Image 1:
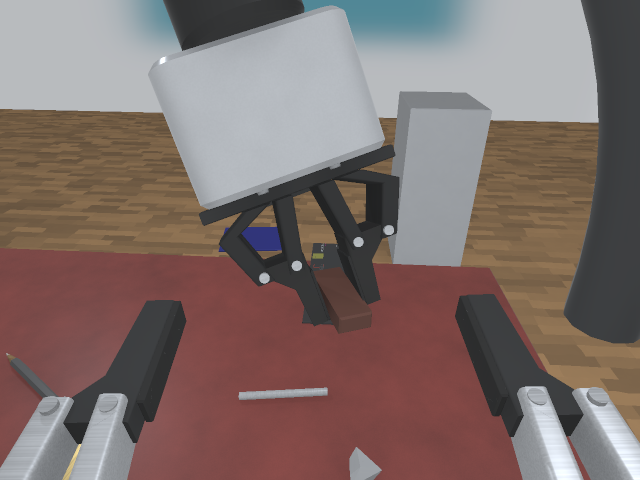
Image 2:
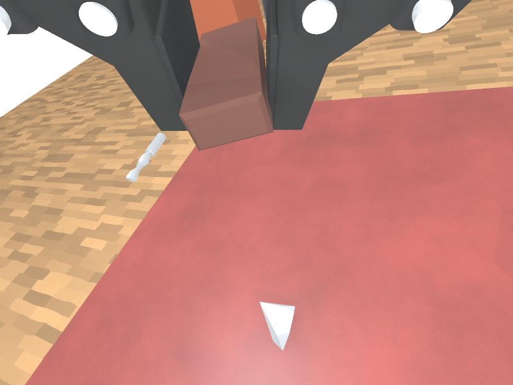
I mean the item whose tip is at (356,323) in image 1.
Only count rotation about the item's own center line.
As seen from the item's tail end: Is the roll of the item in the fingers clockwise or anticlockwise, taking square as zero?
anticlockwise
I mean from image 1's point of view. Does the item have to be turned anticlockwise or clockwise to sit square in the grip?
anticlockwise
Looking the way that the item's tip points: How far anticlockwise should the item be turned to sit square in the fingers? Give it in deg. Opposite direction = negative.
-15
